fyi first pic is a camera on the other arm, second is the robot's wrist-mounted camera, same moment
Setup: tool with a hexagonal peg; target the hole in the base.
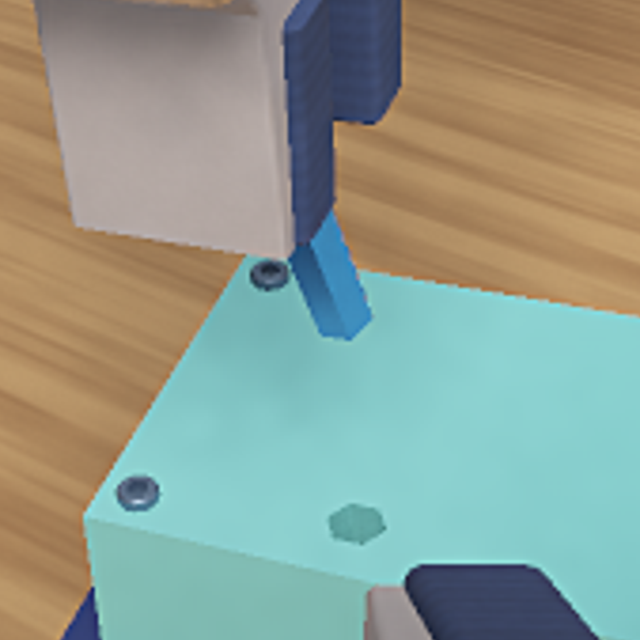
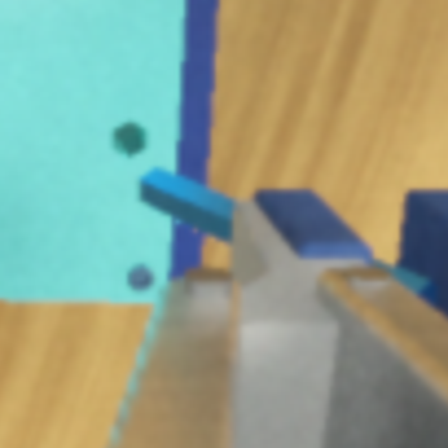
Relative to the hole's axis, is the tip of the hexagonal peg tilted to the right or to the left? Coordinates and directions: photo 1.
right

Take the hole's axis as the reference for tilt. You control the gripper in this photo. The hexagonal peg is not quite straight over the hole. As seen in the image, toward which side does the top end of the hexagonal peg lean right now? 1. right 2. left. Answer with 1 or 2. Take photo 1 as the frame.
2

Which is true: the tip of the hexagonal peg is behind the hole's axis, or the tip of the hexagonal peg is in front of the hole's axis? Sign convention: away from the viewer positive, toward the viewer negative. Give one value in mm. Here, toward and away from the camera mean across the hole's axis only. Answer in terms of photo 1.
-0.3

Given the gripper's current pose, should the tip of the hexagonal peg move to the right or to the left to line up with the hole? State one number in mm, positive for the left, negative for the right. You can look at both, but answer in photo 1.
-0.6

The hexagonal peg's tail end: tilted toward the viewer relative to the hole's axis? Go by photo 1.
yes
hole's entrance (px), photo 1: (356, 523)
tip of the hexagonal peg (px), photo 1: (343, 315)
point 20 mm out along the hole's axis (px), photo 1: (351, 403)
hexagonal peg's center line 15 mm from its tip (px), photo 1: (318, 254)
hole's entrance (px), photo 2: (129, 139)
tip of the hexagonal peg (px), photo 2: (153, 187)
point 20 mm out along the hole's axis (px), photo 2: (141, 164)
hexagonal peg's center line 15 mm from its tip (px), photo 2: (208, 212)
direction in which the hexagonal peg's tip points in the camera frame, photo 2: [-0.43, -0.20, 0.88]
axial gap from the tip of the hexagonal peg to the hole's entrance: 33.6 mm
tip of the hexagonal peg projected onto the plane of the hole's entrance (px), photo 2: (131, 141)
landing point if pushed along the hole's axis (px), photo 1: (351, 525)

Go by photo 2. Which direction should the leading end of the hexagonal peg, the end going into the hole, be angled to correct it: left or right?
right
